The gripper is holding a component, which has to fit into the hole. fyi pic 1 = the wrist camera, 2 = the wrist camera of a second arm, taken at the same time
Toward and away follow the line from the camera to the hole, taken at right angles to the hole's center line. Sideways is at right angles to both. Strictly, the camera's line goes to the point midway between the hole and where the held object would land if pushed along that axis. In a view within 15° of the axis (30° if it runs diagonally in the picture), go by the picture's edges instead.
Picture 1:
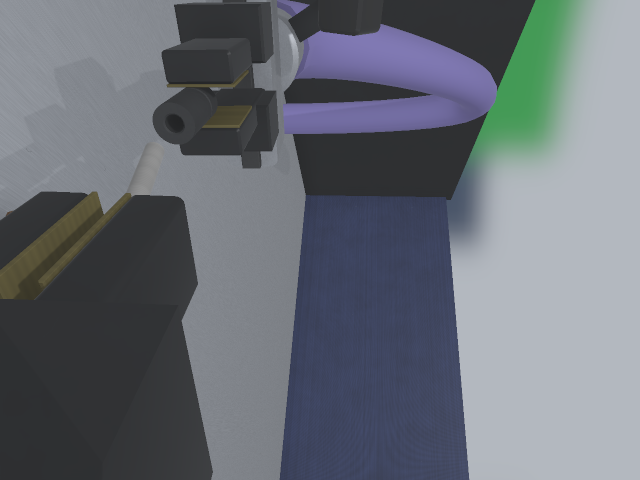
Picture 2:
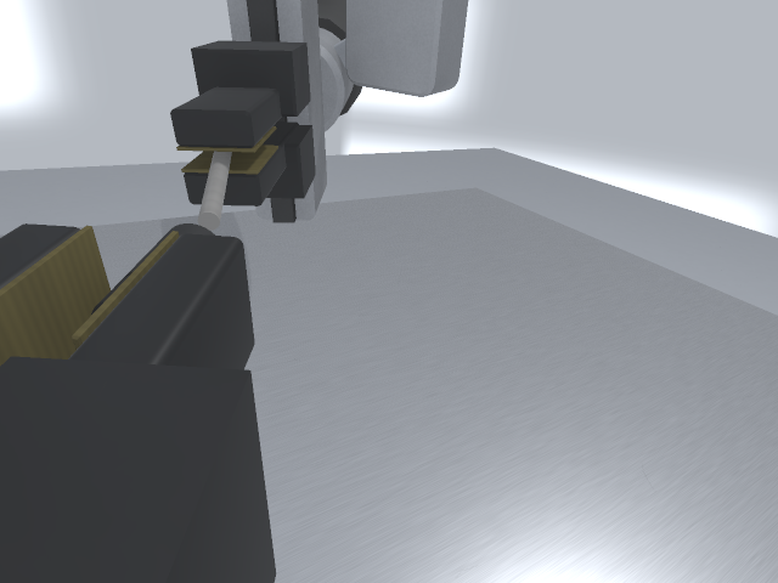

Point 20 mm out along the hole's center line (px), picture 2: (225, 211)
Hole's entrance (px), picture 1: (173, 124)
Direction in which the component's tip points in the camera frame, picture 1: [-0.10, -0.69, 0.71]
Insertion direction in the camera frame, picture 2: [-0.02, 0.53, -0.85]
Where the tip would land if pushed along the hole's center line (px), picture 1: (174, 132)
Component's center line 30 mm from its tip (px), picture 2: (220, 165)
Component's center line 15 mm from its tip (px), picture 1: (141, 185)
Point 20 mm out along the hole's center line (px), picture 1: (146, 148)
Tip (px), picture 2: (208, 221)
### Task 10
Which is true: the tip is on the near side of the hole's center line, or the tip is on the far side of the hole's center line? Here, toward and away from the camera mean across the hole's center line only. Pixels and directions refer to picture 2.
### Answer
Far side
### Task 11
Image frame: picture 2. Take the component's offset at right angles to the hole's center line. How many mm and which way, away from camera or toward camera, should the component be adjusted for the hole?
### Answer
2 mm toward the camera.
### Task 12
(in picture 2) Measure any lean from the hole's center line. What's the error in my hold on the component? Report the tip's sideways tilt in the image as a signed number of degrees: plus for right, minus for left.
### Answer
14°
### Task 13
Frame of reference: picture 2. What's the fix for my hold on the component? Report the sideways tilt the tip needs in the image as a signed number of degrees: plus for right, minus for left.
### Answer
-14°
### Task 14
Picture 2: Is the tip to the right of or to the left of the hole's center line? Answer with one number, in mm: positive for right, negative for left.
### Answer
-2
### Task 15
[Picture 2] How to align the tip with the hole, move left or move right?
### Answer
Right
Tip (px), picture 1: (154, 150)
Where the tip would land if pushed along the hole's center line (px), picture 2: (183, 251)
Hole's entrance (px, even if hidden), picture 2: (194, 250)
